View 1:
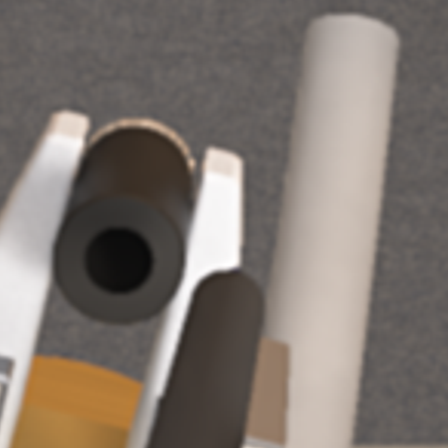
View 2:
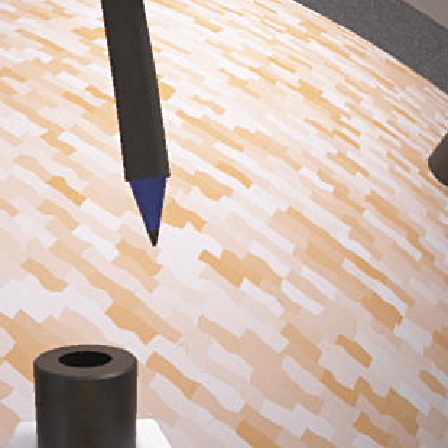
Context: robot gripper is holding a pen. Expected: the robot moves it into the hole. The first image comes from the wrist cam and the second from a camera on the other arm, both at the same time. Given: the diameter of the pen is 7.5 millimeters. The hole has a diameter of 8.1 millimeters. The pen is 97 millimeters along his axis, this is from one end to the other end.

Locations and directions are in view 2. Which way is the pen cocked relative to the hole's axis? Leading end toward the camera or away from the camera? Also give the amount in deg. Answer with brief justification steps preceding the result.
If it were straight, the pen would be seen about 86° from end-on
It's seen about 84° from end-on
Its back end leans 86 - 84 = 2° toward the camera, so its leading end points away from the camera
Answer: away, 2°
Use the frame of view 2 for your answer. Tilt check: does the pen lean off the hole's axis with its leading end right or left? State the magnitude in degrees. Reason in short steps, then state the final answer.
Leading end at (154, 245)
30 mm back along its center line: (132, 66)
If it were straight, that would be at (145, 67)
The difference has a component of 12.8 px left
At about 5.89 px/mm, that's 12.8 / 5.89 = 2.2 mm
Its back end leans asin(2.2 / 30) = 4° that way, so its leading end points right
Answer: right, 4°
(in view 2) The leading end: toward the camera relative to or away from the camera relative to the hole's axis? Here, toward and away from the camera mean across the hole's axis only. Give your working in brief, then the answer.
View 2: leading end at (154, 245), hole at (85, 358)
View 1: leading end at (235, 268), hole at (118, 260)
Let g be the gap along the axis, d the offset away from view 2's camera, and s the offset to the right in view 2
s ≈ 11.0 mm
In view 2 it looks 17.6 mm out along the axis: 0.95 g + 0.32 d - 0.03 s = 17.6
In view 1 it looks -1.6 mm out along the axis: 0.32 g - 0.94 d + 0.13 s = -1.6
Solving: g = 16.0 mm, d = 8.7 mm
Answer: away
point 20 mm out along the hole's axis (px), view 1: (106, 323)
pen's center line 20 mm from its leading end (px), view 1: (219, 340)
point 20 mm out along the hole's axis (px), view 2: (82, 224)
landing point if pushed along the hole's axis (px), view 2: (154, 341)
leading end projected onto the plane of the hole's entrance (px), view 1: (234, 222)
